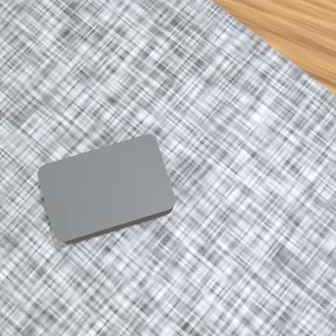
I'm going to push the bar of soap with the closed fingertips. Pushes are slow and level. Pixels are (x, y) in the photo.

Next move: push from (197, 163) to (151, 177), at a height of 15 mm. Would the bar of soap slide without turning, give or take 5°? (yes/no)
yes
